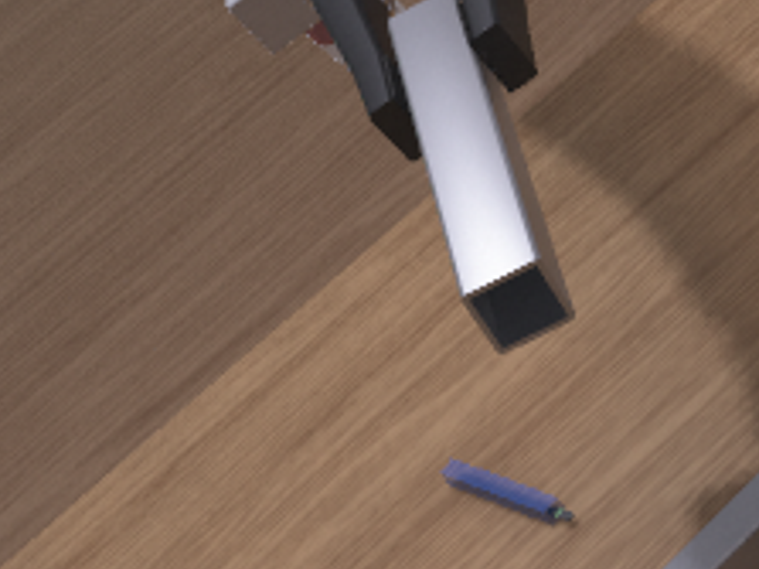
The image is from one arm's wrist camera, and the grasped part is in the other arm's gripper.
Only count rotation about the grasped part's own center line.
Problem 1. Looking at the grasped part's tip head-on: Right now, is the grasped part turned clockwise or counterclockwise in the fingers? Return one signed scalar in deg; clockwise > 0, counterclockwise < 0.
+10
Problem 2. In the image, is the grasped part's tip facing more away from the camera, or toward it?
toward
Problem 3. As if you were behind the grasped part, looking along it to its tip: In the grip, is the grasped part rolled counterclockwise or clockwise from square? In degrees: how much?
counterclockwise, 10 degrees
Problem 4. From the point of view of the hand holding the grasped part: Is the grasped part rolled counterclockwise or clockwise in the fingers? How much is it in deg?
counterclockwise, 10 degrees
